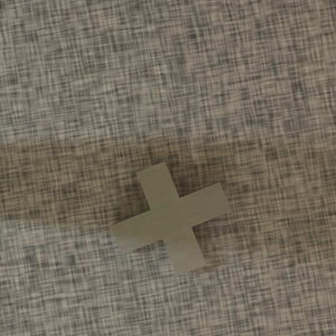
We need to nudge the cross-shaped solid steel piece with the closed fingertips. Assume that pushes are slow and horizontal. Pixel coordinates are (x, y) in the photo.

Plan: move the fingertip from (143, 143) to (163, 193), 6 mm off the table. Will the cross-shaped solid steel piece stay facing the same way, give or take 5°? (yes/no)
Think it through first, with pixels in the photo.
In the photo, it goes mostly down.
The center of mass is at (170, 217).
The push's line passes through the center of mass.
Pushing down, through the center of mass, slides it with almost no turn.
Answer: yes
